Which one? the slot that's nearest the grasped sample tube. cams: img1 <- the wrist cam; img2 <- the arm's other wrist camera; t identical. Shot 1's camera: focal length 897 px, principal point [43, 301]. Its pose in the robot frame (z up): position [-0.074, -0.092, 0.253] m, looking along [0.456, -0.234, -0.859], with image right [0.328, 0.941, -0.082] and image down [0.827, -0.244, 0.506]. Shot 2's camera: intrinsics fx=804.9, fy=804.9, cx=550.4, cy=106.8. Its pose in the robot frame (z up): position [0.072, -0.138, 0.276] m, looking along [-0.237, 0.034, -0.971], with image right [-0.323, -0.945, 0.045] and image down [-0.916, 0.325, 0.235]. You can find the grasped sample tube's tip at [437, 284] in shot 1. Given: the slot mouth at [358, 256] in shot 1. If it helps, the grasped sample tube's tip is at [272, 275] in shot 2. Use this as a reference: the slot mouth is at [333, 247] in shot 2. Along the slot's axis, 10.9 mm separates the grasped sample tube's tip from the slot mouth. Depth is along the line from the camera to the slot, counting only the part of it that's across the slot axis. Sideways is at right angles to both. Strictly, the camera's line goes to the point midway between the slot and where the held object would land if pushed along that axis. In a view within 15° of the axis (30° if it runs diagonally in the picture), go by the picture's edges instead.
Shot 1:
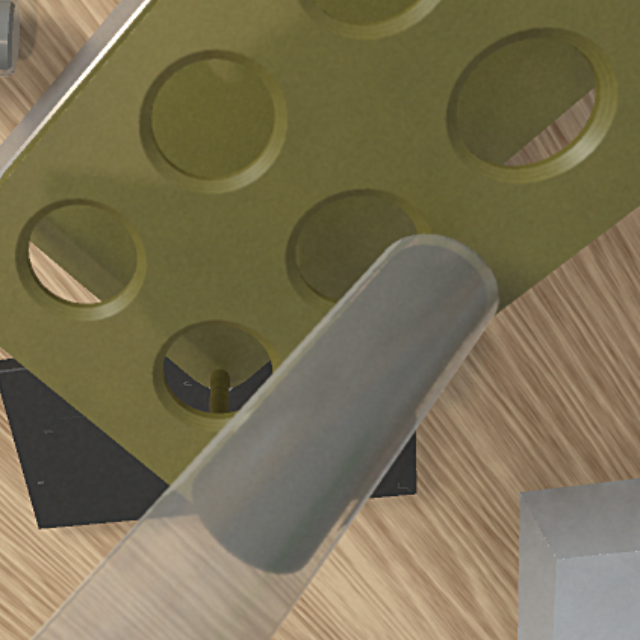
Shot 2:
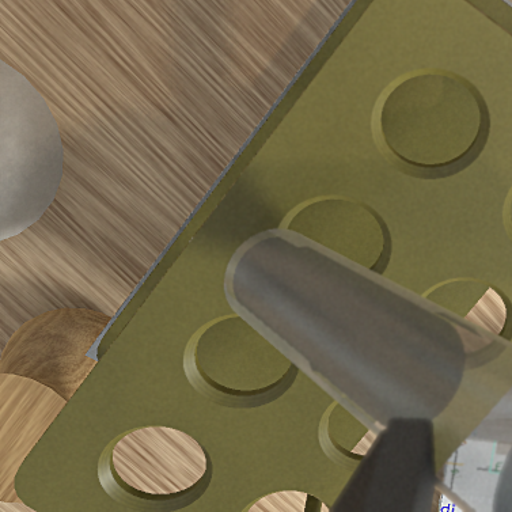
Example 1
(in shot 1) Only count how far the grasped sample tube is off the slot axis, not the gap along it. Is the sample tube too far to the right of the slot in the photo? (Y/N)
Y
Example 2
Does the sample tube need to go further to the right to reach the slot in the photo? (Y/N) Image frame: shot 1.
N
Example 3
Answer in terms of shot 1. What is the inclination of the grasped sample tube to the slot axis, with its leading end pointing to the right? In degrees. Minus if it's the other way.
32
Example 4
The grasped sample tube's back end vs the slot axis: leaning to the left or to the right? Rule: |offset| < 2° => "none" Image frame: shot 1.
Left
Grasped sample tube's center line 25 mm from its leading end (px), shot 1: [375, 361]
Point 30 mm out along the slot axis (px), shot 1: [382, 329]
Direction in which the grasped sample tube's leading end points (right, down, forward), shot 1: [0.64, -0.49, 0.59]
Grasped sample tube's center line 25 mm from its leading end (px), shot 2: [317, 305]
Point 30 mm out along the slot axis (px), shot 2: [317, 320]
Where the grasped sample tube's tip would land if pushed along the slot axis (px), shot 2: [280, 251]
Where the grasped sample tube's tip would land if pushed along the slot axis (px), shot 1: [425, 260]
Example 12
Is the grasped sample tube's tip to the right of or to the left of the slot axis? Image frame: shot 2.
Left
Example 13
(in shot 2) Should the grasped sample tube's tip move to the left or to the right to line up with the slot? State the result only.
Right
